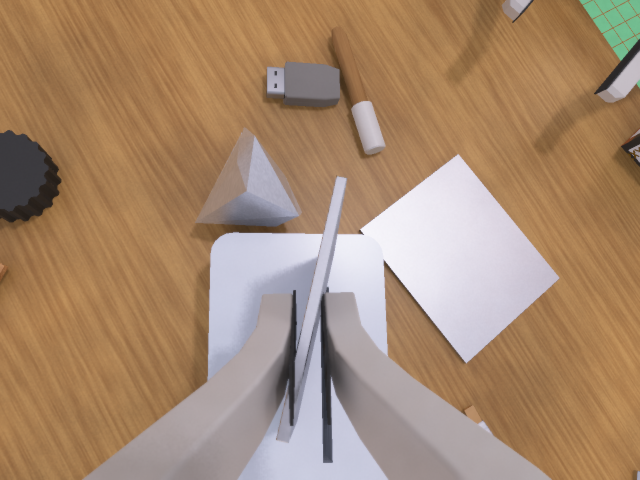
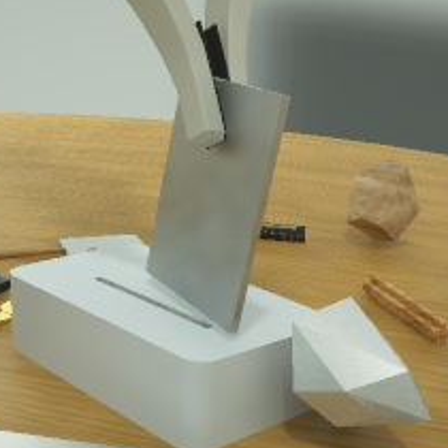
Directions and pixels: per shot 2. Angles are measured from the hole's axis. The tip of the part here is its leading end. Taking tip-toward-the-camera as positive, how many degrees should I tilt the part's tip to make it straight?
-3 degrees
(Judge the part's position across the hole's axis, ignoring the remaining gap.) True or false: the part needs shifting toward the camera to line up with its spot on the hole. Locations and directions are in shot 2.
False
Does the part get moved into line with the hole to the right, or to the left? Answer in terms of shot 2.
left
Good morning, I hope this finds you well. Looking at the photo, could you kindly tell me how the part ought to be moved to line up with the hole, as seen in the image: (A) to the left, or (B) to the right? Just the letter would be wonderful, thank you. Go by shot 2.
A
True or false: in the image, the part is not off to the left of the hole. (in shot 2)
True
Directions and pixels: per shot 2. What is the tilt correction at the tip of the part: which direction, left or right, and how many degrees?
Right, 8°
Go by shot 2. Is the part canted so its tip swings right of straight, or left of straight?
Left
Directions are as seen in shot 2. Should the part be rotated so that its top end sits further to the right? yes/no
no
